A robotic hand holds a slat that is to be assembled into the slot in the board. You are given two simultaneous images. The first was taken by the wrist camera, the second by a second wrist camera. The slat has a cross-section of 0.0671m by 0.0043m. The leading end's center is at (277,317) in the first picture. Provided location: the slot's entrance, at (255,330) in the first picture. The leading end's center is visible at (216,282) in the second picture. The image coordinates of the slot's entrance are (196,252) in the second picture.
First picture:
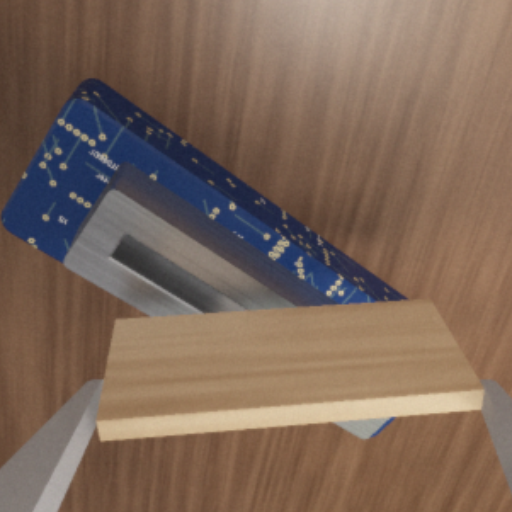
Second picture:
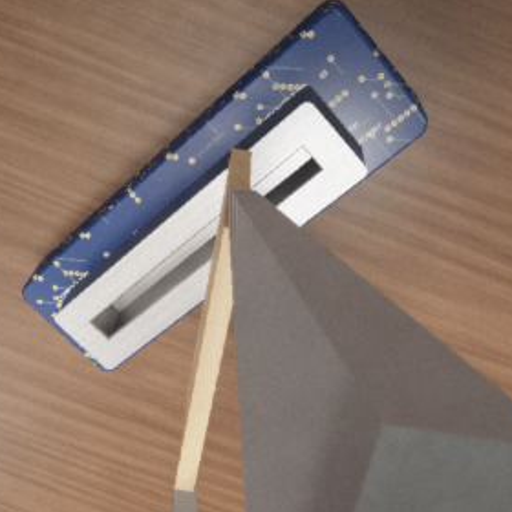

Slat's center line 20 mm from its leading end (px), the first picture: (286,366)
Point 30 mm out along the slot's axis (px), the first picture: (255,416)
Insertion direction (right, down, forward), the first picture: [-0.06, -0.59, 0.81]
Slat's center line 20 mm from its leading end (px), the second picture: (211,331)
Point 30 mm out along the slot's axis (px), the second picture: (178,313)
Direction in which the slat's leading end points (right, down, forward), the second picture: [0.12, -0.58, 0.80]
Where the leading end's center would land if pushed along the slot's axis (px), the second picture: (218,274)
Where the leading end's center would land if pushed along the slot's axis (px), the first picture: (276,306)
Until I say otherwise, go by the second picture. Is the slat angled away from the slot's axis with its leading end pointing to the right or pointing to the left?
Left
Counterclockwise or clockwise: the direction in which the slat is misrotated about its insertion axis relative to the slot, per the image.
counterclockwise
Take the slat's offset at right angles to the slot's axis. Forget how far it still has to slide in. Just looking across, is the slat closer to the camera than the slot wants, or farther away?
farther away
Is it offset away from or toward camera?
Away
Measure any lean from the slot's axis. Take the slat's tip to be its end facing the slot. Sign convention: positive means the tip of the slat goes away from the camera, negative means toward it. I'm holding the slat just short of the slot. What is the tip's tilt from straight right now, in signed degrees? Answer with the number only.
-4
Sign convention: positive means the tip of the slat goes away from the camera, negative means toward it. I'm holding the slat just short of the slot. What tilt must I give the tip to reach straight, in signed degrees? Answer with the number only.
4
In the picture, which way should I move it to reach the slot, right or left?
left
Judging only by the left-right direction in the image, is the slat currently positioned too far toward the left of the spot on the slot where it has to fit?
No
